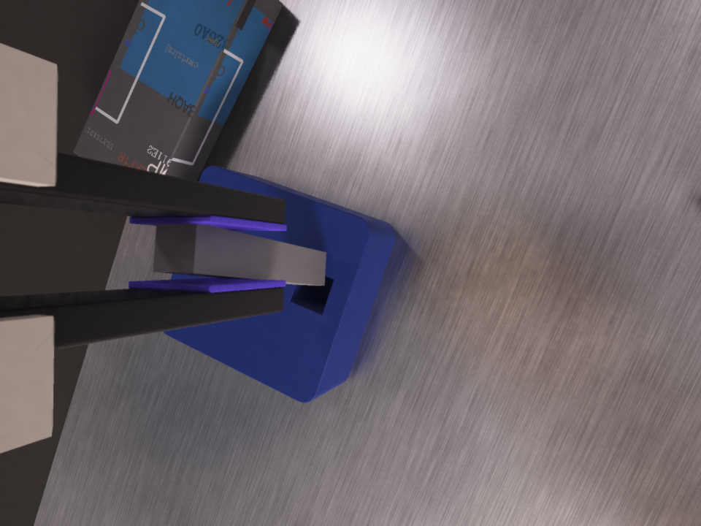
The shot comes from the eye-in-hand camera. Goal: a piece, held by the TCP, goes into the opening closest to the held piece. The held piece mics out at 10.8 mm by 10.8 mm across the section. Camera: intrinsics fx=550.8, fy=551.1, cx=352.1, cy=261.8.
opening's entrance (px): (311, 290)
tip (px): (310, 268)
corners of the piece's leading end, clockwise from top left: (296, 251), (326, 252), (324, 285), (294, 284)
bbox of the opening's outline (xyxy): [290, 266, 333, 314]
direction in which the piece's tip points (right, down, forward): [0.37, 0.08, 0.92]
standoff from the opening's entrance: 0.001 m
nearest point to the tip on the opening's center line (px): (310, 290)
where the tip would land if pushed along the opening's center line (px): (311, 268)
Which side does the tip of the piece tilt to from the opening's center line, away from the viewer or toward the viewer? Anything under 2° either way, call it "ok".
ok
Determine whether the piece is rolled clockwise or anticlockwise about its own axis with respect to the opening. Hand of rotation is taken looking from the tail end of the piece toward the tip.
anticlockwise
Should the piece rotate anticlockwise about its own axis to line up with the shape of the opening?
no
